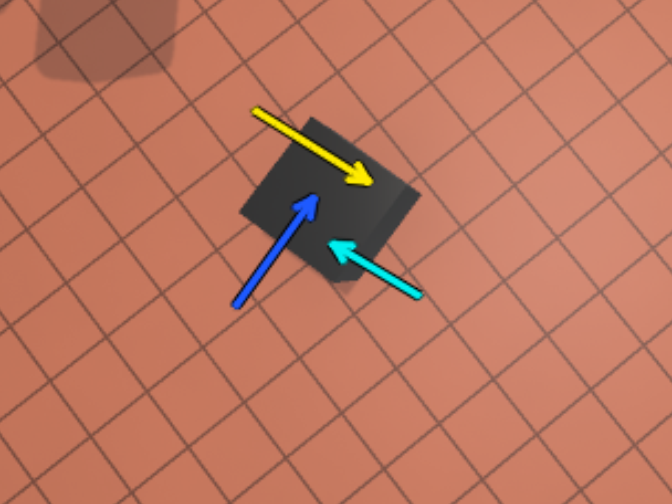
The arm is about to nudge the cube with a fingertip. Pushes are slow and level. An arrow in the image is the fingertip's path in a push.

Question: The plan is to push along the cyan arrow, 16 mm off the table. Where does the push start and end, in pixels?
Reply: From (418, 295) to (332, 244)

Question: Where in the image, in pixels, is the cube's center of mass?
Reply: (336, 202)

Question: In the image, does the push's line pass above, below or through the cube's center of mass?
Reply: Below it

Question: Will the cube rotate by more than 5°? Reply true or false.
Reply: true
